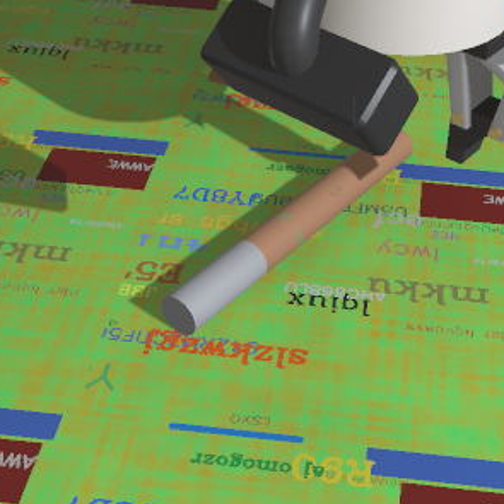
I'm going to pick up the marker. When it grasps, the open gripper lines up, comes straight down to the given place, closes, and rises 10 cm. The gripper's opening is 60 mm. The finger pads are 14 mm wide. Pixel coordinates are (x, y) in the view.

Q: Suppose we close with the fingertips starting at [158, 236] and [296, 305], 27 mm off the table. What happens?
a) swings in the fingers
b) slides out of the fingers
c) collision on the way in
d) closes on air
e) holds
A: d
